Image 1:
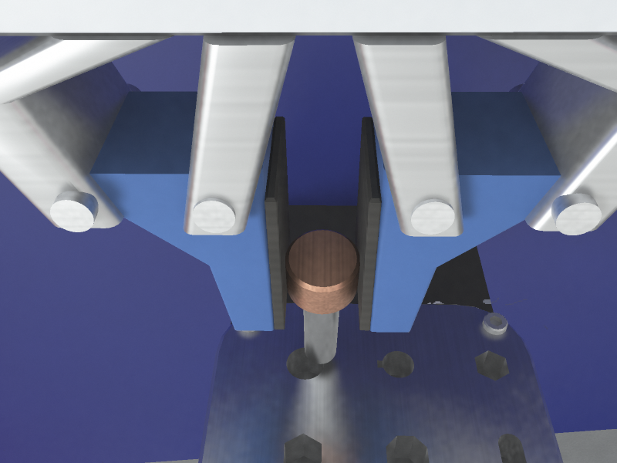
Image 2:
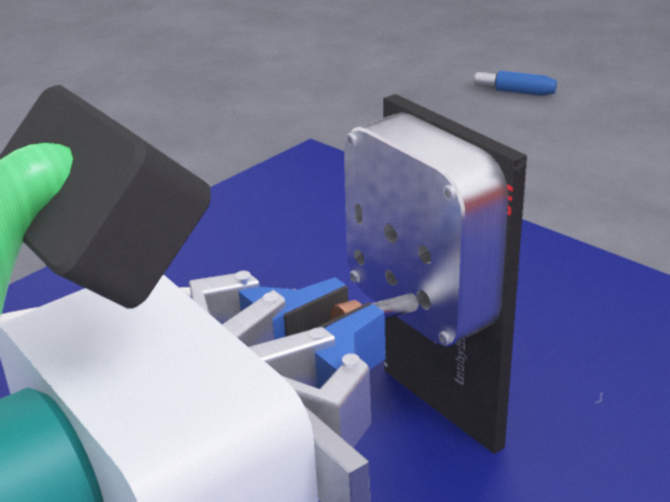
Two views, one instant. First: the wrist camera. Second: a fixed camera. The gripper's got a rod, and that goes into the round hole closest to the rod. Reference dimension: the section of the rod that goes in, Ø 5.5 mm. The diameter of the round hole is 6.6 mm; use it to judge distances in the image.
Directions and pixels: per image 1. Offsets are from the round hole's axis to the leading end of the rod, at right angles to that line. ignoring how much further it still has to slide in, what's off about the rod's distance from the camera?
it's too far

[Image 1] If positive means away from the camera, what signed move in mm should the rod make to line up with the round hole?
-1.2 mm

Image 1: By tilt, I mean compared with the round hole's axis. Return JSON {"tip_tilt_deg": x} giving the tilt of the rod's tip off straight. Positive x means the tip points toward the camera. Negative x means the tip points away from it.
{"tip_tilt_deg": -10}

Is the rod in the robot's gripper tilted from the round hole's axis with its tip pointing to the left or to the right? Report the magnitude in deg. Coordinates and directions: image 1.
0°
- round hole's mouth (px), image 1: (305, 363)
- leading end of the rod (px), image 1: (320, 349)
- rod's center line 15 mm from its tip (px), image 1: (321, 306)
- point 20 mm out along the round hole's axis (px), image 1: (303, 287)
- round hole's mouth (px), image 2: (423, 299)
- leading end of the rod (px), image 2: (412, 302)
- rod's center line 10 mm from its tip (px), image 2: (387, 308)
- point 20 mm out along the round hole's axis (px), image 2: (373, 323)
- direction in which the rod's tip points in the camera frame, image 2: [0.80, -0.17, 0.58]
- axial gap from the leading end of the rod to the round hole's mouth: 2.4 mm
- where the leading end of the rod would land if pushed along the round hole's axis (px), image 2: (418, 299)
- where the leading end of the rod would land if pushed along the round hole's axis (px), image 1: (320, 357)
